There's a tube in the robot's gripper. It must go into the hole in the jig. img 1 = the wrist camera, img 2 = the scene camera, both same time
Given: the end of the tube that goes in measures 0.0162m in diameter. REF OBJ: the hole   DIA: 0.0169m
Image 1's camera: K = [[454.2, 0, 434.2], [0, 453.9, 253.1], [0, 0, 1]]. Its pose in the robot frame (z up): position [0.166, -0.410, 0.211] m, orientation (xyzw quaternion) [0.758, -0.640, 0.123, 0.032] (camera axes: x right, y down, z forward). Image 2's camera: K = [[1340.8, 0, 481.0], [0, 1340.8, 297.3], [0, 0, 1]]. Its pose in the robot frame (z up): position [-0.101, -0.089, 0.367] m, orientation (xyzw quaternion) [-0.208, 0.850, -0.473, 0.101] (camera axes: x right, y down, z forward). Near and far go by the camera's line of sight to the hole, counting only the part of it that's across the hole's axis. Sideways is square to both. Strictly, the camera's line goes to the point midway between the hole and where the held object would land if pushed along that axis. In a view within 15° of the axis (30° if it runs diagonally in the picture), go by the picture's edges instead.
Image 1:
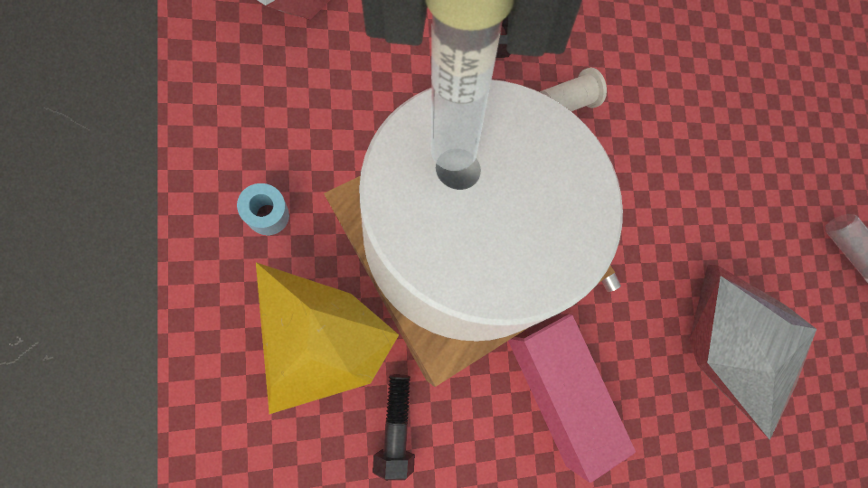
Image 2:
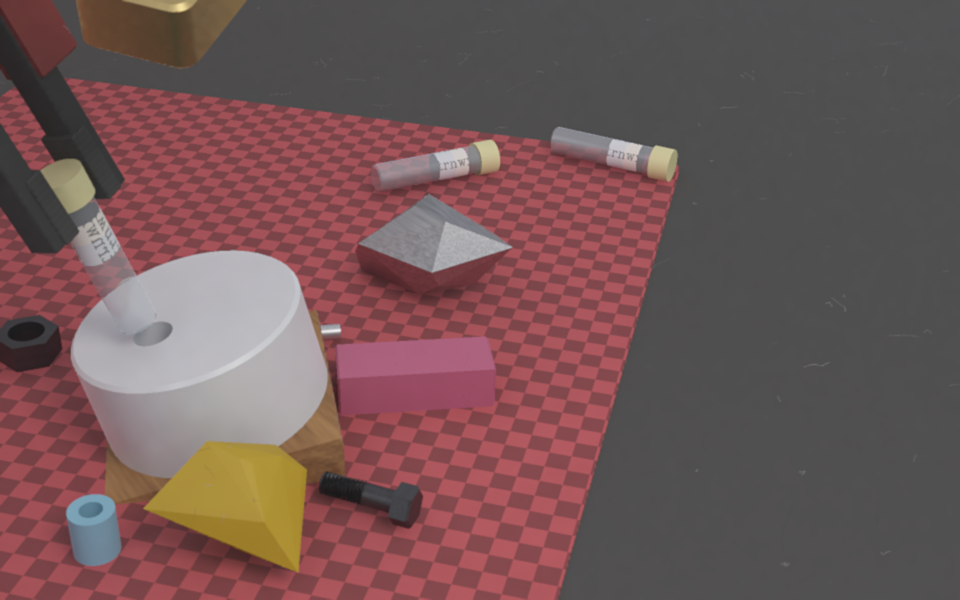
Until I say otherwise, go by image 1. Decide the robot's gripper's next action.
Tilt the tube's tail end 6 degrees right, pivoting on its tip. Shift the tube 3.4 mm right and 1.3 mm toward the camera. Then push it straight in.
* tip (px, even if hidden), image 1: (453, 151)
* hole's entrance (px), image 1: (458, 168)
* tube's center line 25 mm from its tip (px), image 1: (458, 107)
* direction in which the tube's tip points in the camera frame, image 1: [-0.01, 0.32, 0.95]
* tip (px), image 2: (138, 322)
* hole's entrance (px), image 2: (153, 333)
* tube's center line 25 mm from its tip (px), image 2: (113, 276)
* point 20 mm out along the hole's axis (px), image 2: (137, 295)
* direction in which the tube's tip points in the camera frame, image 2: [0.24, 0.74, 0.62]
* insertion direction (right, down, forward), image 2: [0.19, 0.81, 0.56]
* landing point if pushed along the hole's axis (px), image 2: (145, 337)
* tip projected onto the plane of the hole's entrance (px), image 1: (450, 162)

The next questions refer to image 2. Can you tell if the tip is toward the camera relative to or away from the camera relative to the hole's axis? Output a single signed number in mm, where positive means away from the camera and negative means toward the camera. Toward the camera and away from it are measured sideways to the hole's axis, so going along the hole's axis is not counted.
-0.5
